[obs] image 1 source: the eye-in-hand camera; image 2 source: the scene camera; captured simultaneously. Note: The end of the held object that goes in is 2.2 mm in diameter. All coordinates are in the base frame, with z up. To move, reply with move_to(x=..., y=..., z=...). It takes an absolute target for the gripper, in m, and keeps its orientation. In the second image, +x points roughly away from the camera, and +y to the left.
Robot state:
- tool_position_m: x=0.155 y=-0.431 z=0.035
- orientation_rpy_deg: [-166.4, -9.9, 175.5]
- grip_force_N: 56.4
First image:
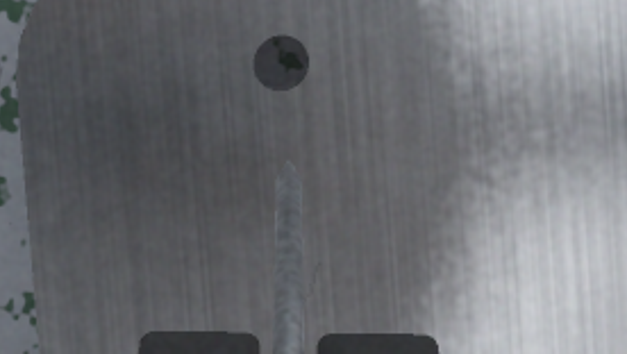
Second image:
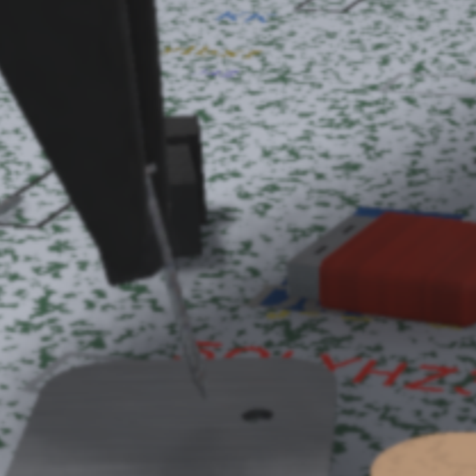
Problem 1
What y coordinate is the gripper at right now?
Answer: -0.431
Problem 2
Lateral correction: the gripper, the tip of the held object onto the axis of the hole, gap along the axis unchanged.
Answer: move_to(x=0.155, y=-0.439, z=0.035)
